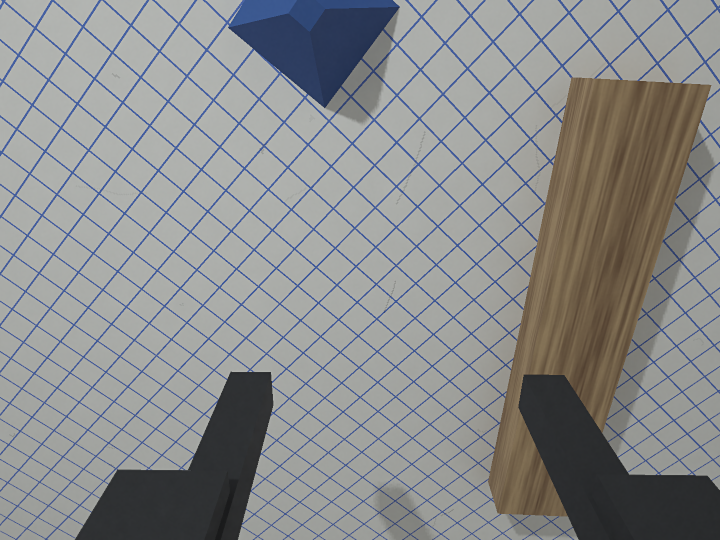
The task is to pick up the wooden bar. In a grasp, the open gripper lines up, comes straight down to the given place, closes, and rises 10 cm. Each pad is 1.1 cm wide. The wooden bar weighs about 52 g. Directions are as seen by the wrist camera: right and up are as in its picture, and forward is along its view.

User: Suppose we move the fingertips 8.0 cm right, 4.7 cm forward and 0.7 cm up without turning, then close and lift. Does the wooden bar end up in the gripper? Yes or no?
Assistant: Yes

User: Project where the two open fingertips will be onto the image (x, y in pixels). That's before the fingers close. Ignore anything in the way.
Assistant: (511, 336) and (693, 338)

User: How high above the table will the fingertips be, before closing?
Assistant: 0.2 cm

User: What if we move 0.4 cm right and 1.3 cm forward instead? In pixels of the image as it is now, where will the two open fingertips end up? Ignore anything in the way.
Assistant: (294, 374) and (519, 376)

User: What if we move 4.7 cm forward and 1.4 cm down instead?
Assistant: (295, 392) and (477, 394)

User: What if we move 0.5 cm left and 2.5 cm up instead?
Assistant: (255, 293) and (501, 295)

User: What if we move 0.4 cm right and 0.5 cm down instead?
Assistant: (287, 403) and (533, 406)
